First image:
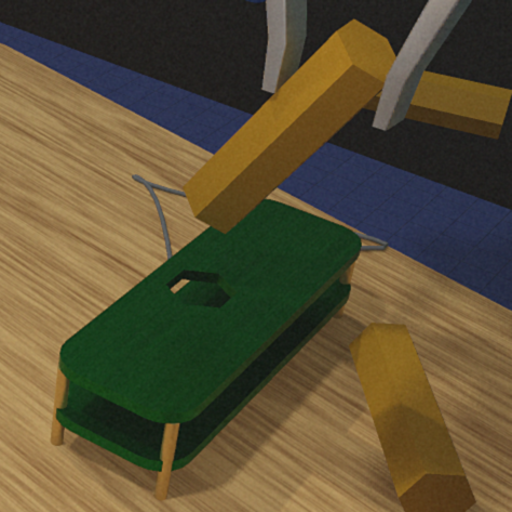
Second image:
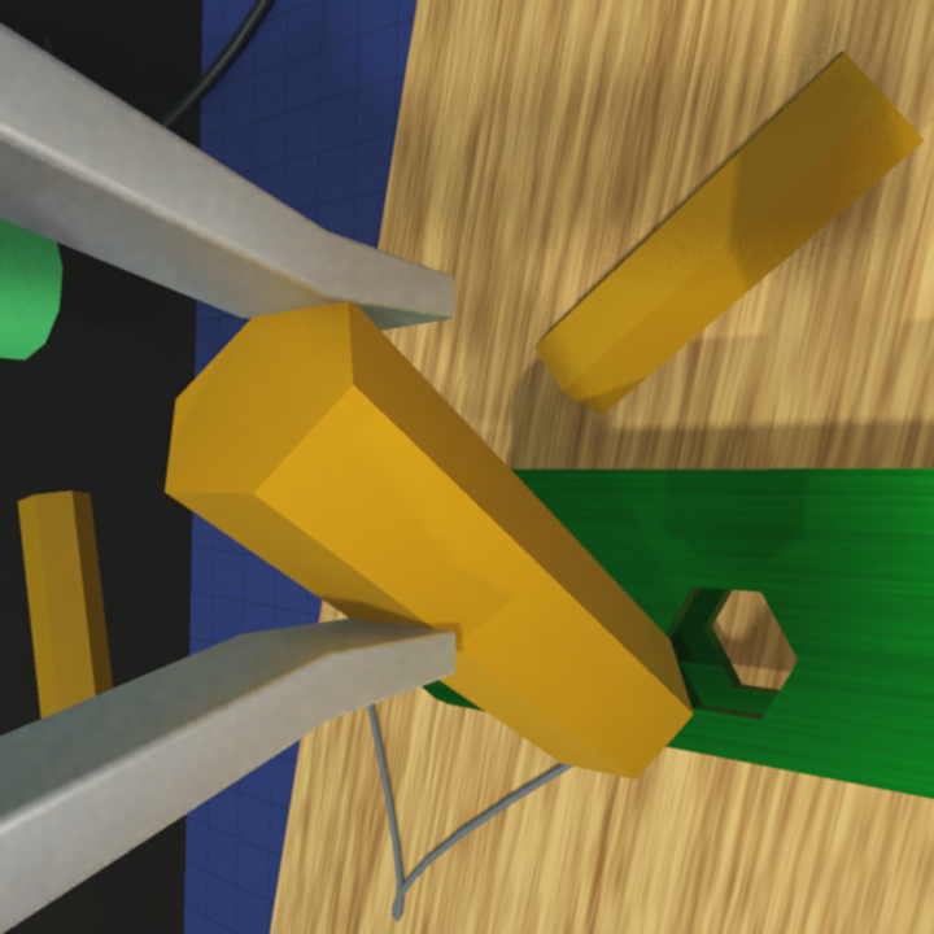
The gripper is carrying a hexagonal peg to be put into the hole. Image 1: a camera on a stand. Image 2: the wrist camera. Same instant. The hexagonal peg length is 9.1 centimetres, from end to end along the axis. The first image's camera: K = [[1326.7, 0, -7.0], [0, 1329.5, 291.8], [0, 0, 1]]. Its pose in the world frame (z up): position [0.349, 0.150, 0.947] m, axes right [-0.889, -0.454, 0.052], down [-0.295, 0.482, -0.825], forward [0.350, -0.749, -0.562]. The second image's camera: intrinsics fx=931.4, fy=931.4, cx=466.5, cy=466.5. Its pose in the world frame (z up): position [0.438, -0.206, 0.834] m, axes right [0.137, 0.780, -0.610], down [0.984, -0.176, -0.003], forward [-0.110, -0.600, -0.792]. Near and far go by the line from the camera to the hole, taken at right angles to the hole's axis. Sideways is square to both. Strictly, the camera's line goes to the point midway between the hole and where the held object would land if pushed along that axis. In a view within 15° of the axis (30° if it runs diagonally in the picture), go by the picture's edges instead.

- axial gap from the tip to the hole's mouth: 35.4 mm
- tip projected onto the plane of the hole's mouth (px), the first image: (199, 279)
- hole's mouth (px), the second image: (725, 651)
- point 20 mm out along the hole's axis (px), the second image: (682, 668)
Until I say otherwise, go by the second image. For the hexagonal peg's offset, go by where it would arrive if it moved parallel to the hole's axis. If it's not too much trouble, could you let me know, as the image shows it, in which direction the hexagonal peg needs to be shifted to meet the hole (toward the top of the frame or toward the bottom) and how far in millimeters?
Toward the top of the frame, 1.0 mm
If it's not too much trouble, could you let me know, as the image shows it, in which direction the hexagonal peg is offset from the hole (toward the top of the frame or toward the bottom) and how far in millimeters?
Toward the bottom of the frame, 1.0 mm
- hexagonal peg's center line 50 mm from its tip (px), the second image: (463, 569)
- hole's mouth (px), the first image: (201, 288)
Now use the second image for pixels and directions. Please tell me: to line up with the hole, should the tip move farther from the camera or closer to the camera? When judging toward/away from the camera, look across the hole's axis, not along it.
closer
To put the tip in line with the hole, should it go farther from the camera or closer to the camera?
closer
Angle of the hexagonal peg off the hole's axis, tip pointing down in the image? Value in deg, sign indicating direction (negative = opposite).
28
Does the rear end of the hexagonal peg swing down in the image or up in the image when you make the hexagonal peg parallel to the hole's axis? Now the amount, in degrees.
down, 28°
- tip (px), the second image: (616, 701)
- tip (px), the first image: (212, 203)
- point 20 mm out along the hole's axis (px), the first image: (208, 245)
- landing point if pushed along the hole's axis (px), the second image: (701, 666)
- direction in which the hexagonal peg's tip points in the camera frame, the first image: [-0.46, 0.51, 0.73]
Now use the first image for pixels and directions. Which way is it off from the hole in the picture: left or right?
Left
